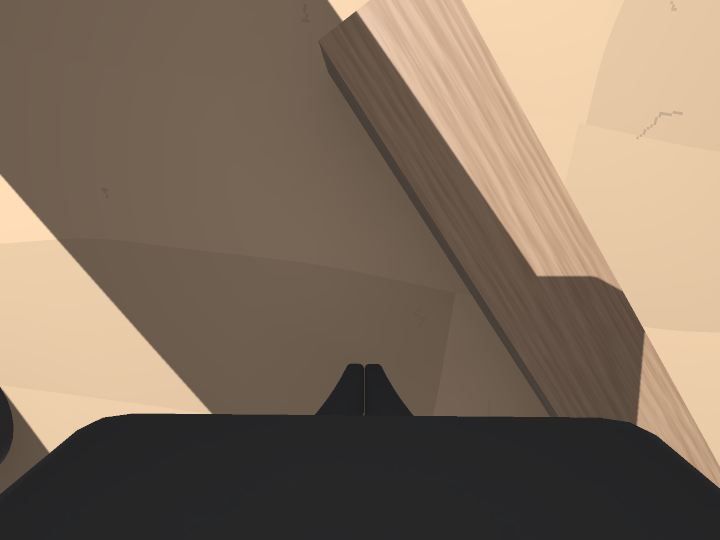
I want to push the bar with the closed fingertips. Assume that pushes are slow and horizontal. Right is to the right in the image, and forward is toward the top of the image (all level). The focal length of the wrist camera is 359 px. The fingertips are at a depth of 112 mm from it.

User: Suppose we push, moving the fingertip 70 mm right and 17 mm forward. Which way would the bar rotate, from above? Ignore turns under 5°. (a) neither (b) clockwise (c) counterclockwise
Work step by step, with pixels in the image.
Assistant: The push goes from [364, 382] to [596, 332].
In the image, it goes mostly right.
The center of mass is at [534, 286]. Projected to the push's height, it's at [538, 288].
The push's line passes below the center of mass.
Pushing right, below the center of mass, turns it counterclockwise.
Answer: c
